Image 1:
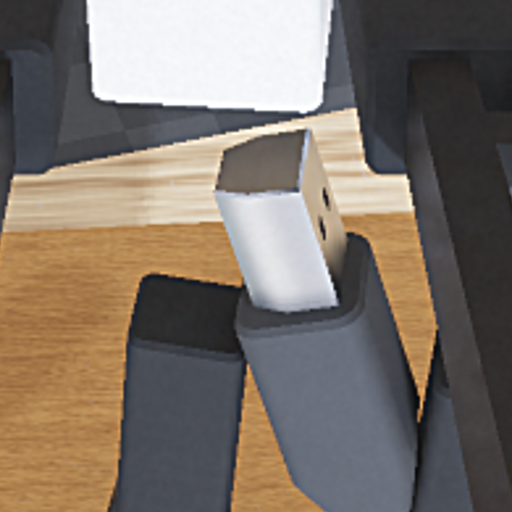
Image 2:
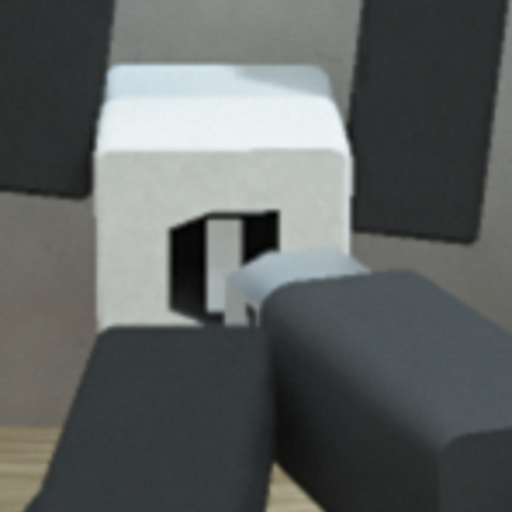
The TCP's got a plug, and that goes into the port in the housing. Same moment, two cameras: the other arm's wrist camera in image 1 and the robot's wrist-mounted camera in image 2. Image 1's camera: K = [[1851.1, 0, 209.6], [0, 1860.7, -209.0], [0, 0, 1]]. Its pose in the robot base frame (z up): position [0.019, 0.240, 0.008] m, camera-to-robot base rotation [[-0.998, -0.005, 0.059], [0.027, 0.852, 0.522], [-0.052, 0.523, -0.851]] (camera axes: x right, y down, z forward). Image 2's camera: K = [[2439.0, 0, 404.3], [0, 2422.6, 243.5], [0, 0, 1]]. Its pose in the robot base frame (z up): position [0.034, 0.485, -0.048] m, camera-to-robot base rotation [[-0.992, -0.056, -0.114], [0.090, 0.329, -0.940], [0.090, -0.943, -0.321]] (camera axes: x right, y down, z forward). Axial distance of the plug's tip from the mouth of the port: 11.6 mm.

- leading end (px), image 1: (261, 163)
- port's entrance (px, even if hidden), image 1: (218, 37)
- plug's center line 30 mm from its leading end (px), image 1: (357, 440)
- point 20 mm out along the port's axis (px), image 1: (224, 235)
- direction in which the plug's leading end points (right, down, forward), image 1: [-0.29, -0.87, -0.40]
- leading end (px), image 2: (280, 312)
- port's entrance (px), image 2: (223, 269)
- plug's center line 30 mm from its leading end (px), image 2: (463, 463)
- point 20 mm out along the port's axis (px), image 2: (231, 368)
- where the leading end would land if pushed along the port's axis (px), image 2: (272, 259)
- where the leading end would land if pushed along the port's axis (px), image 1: (259, 44)
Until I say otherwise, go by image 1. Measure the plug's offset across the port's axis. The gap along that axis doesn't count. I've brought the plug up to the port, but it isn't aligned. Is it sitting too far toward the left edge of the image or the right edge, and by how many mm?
The right edge, 3 mm
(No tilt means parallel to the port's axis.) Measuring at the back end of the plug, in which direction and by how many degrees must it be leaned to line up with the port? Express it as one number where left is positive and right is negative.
+15°
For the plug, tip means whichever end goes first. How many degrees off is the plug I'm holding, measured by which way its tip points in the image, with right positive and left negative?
-15°
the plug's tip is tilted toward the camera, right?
no
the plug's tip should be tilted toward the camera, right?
yes
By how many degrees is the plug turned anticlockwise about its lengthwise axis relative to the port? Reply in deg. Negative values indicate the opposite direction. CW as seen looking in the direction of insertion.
1
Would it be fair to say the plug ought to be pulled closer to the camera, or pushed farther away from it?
pushed
